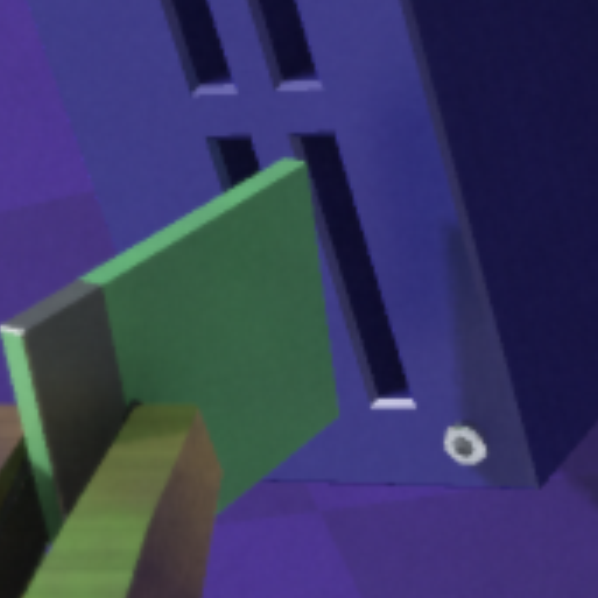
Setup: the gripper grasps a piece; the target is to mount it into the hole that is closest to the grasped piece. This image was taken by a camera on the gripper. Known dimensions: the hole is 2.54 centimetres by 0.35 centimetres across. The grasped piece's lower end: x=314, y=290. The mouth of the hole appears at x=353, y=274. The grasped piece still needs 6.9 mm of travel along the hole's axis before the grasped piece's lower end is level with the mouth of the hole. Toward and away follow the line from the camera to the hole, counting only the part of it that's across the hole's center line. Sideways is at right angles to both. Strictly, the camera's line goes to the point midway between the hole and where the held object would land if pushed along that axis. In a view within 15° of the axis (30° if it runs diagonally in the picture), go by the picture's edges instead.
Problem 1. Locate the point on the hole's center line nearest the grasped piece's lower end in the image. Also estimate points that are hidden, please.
x=311, y=309

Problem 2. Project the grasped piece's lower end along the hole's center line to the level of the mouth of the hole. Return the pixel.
x=357, y=256

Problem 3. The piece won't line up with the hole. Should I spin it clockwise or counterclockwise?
Spin it 11° counterclockwise.

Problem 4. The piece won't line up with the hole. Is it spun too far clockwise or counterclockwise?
It's spun 11° too far clockwise.

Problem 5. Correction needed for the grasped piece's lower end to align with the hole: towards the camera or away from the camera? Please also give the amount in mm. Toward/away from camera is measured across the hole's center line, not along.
Away, 1.6 mm

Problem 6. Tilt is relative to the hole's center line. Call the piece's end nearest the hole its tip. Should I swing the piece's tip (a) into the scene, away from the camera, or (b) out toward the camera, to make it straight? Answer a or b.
a

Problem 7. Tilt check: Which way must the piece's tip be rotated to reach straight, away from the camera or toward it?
The tip must be rotated 3° away from the camera.

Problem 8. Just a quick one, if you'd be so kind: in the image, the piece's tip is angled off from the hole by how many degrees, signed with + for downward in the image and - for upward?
+3°

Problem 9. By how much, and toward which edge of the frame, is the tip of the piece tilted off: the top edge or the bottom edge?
3° toward the bottom edge

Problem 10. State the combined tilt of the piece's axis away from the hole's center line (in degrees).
4 degrees
